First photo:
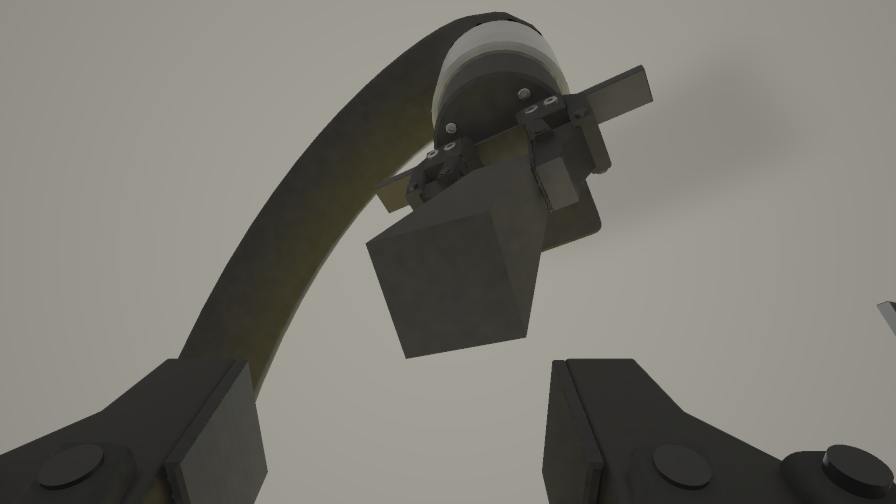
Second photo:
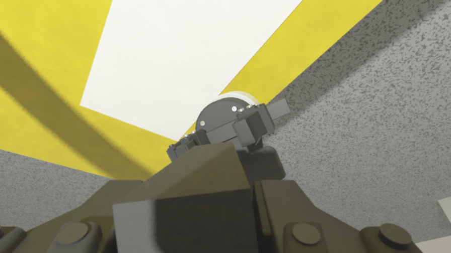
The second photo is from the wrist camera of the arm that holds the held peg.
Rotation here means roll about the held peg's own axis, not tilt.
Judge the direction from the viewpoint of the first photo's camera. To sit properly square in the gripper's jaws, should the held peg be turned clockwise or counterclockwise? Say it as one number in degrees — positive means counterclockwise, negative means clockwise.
6.9

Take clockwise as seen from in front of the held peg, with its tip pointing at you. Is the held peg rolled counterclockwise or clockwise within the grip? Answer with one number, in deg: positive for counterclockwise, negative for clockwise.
-6.9

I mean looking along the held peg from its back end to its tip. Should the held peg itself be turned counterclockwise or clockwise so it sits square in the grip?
Clockwise

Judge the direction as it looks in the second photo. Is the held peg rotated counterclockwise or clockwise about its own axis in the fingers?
Counterclockwise
